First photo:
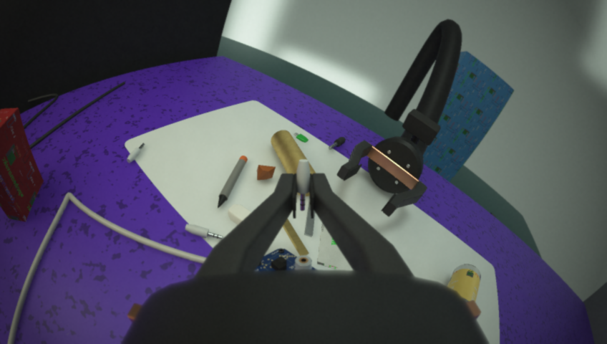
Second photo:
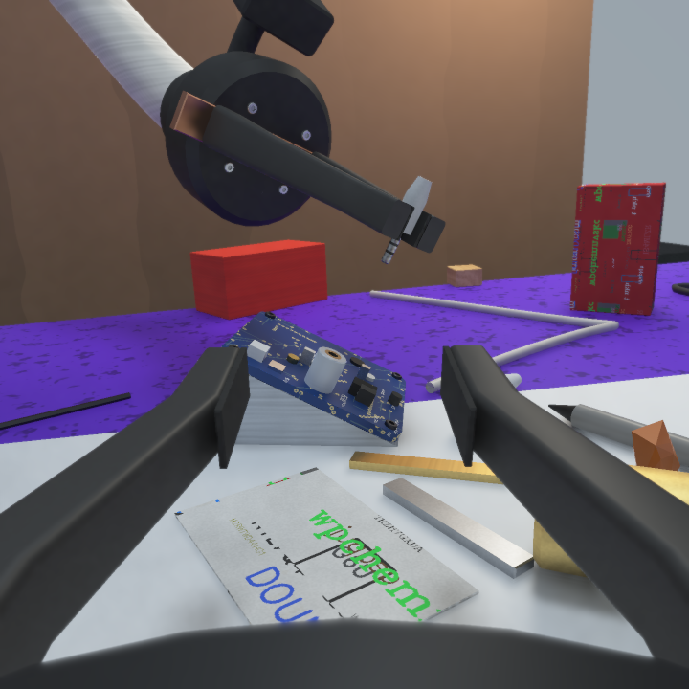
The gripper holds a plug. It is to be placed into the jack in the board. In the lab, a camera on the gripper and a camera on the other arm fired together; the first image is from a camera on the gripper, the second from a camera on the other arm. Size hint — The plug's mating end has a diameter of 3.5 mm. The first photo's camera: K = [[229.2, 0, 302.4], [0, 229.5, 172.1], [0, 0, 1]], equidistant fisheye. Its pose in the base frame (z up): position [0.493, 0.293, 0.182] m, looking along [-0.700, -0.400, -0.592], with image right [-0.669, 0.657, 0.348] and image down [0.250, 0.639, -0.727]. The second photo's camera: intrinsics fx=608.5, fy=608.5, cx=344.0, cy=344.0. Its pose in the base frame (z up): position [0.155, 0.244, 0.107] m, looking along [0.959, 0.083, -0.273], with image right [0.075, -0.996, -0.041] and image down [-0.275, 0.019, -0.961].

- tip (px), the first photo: (302,210)
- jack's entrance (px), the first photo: (303,260)
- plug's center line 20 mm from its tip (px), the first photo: (303,182)
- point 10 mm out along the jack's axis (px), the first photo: (303,250)
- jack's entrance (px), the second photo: (333,354)
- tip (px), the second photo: (384,262)
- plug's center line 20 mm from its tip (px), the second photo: (407,215)
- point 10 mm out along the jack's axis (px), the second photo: (343,333)
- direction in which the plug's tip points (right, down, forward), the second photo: [-0.42, 0.86, 0.30]
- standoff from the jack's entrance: 43 mm
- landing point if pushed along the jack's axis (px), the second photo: (338,357)
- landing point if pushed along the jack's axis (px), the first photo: (301,258)
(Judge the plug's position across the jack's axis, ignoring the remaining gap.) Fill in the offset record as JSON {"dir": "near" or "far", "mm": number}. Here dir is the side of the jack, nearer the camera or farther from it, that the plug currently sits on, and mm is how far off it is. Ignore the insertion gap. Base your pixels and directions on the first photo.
{"dir": "far", "mm": 2}
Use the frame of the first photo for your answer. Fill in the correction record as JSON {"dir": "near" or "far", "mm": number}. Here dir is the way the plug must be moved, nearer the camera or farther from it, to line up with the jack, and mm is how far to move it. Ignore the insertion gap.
{"dir": "near", "mm": 2}
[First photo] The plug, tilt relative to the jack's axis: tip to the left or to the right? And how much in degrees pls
0 degrees
